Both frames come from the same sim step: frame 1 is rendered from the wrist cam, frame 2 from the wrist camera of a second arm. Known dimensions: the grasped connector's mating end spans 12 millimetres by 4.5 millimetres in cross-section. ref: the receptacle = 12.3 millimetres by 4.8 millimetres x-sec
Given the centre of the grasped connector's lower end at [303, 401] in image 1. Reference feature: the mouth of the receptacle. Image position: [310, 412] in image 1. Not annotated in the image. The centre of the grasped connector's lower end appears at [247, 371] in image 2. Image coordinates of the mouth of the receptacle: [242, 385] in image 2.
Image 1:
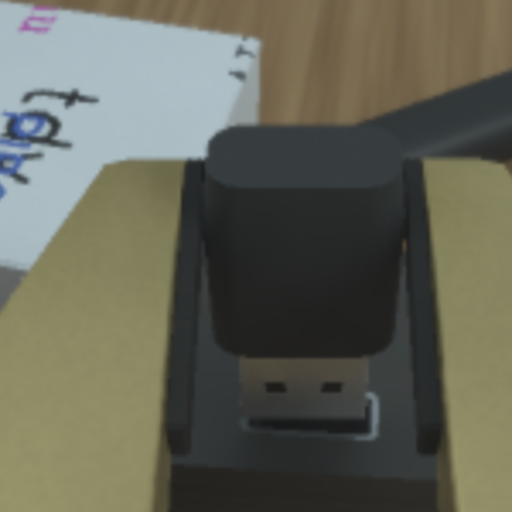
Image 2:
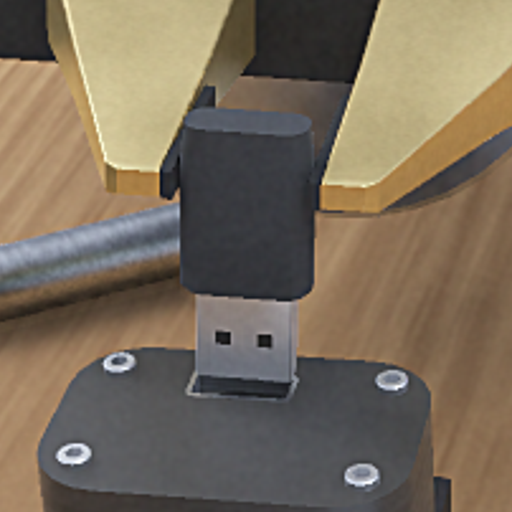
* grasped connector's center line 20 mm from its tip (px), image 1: [303, 271]
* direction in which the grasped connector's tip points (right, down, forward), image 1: [0.00, 0.65, 0.76]
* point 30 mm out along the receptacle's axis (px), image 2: [227, 176]
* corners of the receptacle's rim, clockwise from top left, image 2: [199, 372], [293, 378], [285, 399], [189, 393]
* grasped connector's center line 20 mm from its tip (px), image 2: [247, 227]
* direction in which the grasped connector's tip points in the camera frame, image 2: [-0.03, 0.94, 0.34]
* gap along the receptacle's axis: 2 mm
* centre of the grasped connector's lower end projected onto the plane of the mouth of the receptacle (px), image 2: [248, 385]
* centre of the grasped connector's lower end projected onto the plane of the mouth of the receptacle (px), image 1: [302, 413]

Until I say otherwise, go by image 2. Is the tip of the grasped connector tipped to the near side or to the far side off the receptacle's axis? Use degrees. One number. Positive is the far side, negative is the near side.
-4

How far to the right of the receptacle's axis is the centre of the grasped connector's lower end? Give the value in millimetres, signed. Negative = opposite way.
1

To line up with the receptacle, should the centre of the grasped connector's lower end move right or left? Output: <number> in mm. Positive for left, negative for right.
1

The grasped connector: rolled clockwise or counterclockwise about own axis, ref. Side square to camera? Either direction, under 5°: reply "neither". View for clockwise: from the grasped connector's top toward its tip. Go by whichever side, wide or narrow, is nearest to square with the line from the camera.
clockwise

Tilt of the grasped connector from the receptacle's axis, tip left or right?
left

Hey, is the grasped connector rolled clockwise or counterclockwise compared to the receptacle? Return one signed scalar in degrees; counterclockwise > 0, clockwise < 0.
3

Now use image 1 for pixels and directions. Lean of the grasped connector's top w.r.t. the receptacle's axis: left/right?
left

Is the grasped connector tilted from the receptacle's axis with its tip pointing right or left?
right
